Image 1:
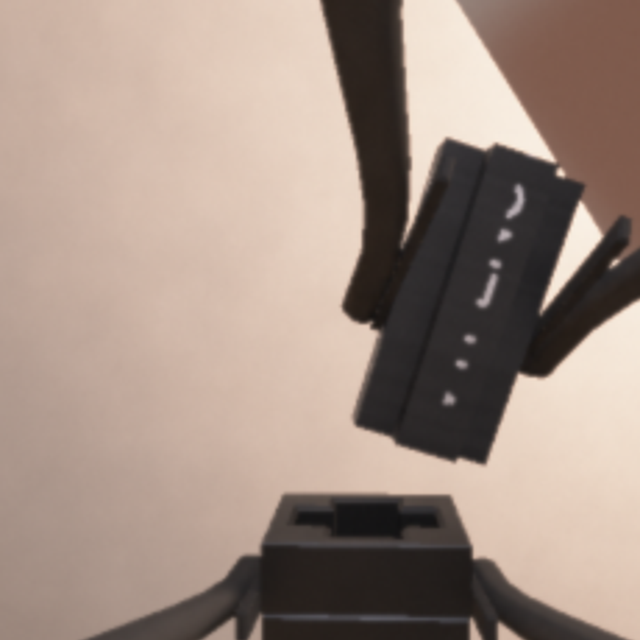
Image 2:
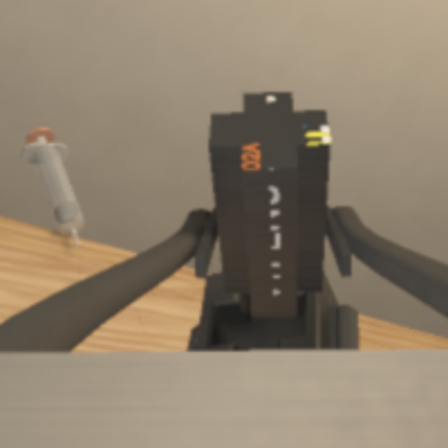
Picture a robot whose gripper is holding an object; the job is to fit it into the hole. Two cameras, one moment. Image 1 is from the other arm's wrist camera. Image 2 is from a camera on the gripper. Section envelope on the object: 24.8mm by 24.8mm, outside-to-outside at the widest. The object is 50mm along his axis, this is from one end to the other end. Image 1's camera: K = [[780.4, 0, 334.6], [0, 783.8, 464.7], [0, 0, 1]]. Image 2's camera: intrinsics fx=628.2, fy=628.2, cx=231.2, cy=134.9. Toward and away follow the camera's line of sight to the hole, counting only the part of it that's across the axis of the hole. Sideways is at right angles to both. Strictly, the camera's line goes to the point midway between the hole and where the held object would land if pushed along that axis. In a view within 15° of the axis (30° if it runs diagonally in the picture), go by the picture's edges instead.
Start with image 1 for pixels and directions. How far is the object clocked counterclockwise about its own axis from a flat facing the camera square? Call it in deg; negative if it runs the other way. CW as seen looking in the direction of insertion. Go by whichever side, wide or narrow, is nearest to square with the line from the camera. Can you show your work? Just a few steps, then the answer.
Across its tip, its midline runs from (352, 421) to (479, 460)
Square to the camera, that would run from (353, 419) to (480, 462)
So it's rolled about 10° counterclockwise
Answer: 10
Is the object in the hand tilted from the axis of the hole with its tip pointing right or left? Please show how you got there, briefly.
Tip at (416, 440)
50 mm back along its center line: (507, 168)
If it were straight, that would be at (423, 154)
The difference has a component of 85.9 px right
At about 5.83 px/mm, that's 85.9 / 5.83 = 14.7 mm
Its back end leans asin(14.7 / 50) = 17° that way, so its tip points left
Answer: Left
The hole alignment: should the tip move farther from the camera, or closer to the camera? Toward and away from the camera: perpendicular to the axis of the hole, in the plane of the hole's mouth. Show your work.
Image 1: tip at (416, 440), hole at (366, 515)
Image 2: tip at (272, 275), hole at (256, 317)
Let g be the gap along the axis, d the offset away from image 1's camera, and s the offset to the right in image 1
s ≈ 9.1 mm
In image 1 it looks 13.9 mm out along the axis: 0.96 g + 0.27 d - 0.01 s = 13.9
In image 2 it looks 9.3 mm across the axis (right is positive): 0.53 d + 0.85 s = 9.3
Solving: g = 13.7 mm, d = 3.0 mm
Answer: Closer
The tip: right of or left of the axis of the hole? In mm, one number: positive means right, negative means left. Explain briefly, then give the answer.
Tip at (416, 440), hole at (366, 515)
Gap along the axis ≈ 13.7 mm
Pushed straight in, it lands at (414, 512)
Its miss has a component of 48.4 px right
Scale that way ≈ 5.34 px/mm
Offset = 48.4 / 5.34 = 9.1 mm
Answer: 9.1
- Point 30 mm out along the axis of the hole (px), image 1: (368, 352)
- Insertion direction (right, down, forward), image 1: [0.00, 0.98, 0.20]
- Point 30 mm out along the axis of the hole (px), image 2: (216, 250)
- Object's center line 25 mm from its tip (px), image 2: (271, 210)
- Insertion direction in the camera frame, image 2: [0.35, 0.72, 0.60]
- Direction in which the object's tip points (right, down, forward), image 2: [0.06, 0.76, 0.65]
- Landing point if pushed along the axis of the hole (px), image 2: (288, 304)
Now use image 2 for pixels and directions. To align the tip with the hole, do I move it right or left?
Left
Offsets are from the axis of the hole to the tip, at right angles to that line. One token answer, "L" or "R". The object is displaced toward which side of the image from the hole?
R
